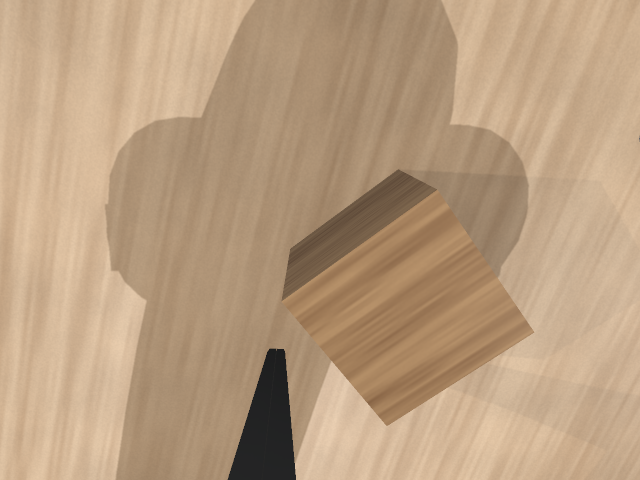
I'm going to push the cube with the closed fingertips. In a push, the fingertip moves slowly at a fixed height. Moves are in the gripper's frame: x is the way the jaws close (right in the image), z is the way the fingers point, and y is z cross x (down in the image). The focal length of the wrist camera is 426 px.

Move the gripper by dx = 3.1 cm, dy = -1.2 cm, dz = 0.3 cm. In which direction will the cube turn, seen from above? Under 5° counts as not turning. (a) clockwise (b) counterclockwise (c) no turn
b
